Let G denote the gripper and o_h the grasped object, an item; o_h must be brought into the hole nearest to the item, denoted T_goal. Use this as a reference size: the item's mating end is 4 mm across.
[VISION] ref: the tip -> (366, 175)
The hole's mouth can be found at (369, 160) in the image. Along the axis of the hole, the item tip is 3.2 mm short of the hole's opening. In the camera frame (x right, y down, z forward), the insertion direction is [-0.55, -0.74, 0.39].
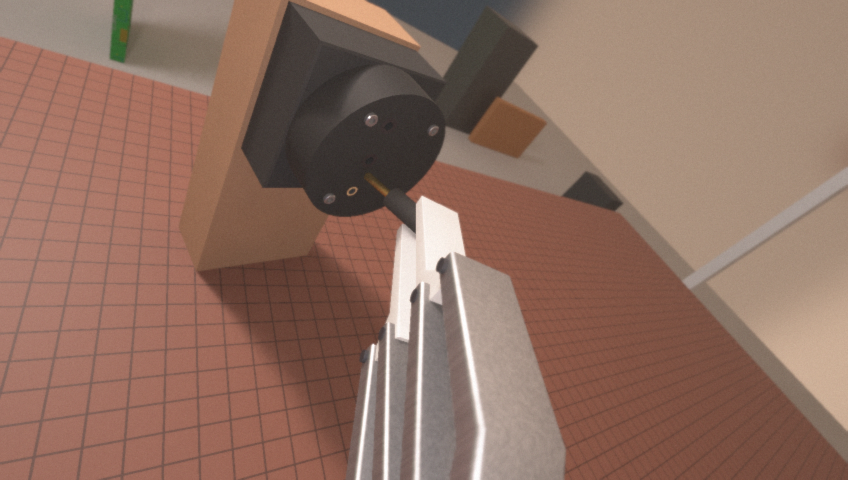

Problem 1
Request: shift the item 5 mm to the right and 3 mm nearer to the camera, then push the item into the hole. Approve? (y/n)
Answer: No. Swing the item's tail end 11 deg to the left, pivoting on its tip. Then make that move, and push it straight in.
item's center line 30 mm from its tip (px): (410, 213)
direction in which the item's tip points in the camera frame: [-0.70, -0.62, 0.36]
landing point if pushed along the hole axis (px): (363, 170)
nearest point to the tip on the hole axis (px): (372, 165)
